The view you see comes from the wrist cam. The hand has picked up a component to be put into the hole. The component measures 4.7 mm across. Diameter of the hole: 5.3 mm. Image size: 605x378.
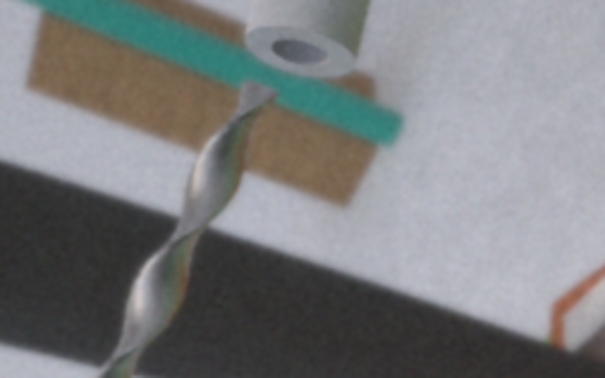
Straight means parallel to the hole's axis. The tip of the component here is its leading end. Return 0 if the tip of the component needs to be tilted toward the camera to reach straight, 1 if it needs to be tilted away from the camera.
1
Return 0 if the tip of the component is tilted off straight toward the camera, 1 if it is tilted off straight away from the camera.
0
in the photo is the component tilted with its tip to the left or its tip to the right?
right
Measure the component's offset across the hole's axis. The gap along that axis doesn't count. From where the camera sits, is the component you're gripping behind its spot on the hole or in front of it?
Behind
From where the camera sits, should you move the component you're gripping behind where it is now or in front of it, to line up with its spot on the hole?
In front
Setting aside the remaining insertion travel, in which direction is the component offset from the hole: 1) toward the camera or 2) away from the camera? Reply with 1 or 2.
2
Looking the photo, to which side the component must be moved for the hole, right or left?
Right
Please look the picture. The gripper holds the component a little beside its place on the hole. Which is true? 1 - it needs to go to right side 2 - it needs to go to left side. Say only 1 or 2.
1
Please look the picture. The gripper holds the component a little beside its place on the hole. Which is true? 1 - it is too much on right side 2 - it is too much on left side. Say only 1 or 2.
2
